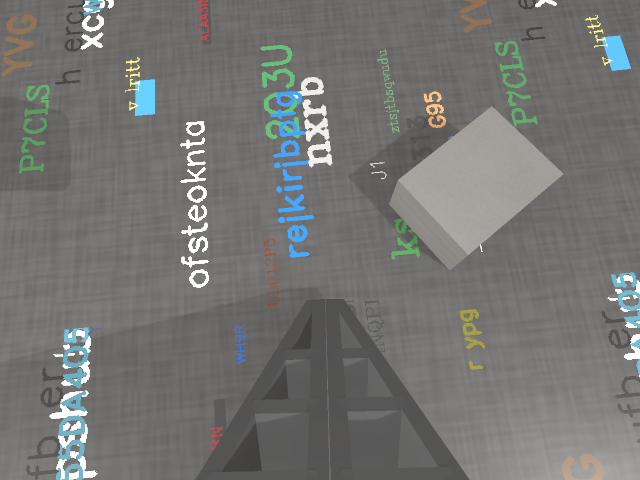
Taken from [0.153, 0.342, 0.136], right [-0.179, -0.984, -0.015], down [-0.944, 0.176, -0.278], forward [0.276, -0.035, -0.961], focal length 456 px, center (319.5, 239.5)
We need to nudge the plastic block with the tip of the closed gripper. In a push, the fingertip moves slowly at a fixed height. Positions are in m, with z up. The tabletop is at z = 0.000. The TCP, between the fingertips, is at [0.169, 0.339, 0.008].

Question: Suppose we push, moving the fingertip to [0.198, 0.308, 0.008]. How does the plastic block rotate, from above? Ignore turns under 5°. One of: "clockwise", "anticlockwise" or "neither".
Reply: clockwise
